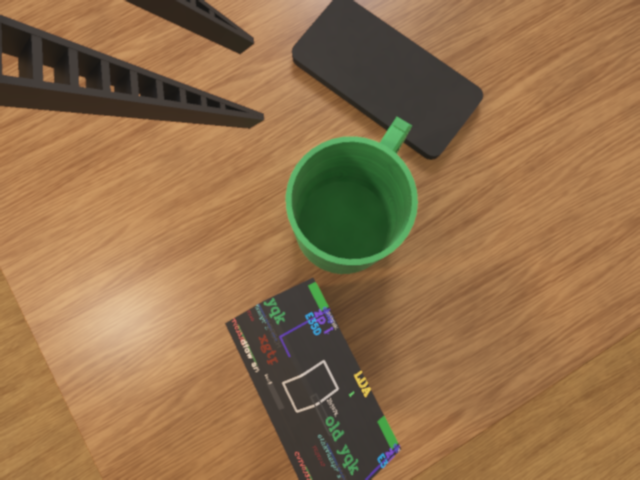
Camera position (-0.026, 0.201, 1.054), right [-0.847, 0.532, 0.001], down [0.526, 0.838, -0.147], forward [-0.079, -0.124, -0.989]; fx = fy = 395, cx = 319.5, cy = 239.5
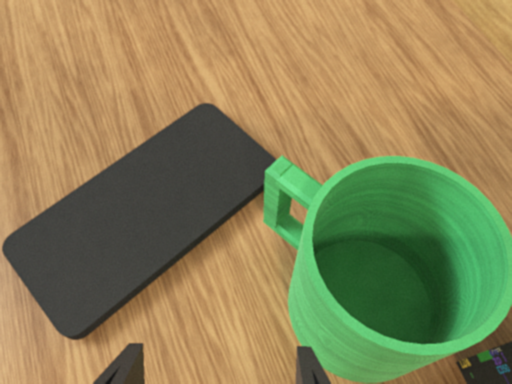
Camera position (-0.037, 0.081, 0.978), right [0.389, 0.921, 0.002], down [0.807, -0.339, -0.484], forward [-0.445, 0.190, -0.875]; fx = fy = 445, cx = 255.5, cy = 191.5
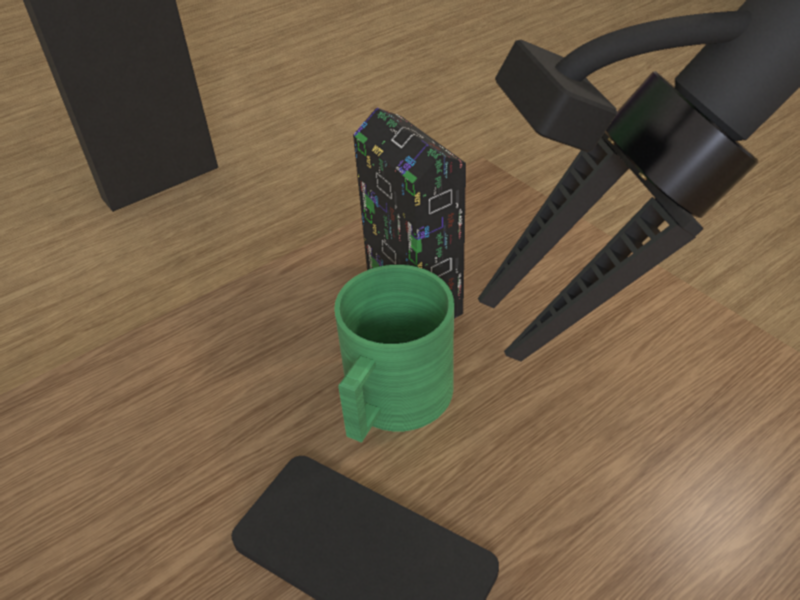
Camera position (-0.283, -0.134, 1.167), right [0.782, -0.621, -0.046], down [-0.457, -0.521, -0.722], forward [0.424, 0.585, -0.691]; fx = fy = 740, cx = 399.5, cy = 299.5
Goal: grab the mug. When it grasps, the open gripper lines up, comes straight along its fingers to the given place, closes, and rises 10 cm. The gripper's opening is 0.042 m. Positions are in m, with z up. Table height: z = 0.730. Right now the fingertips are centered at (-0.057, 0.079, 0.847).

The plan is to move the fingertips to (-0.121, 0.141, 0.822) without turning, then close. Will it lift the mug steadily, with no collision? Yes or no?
No
